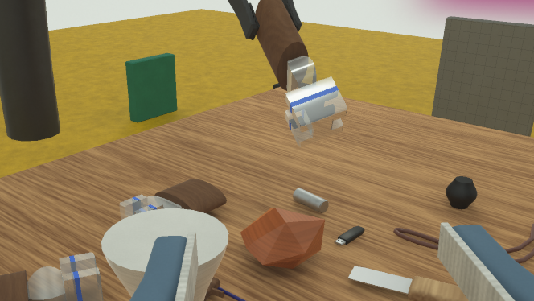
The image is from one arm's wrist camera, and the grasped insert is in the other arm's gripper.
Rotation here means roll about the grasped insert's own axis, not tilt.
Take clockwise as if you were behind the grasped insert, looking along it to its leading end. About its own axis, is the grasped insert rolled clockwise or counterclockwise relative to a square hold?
clockwise
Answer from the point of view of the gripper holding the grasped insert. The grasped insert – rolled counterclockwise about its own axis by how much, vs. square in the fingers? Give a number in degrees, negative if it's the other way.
-22
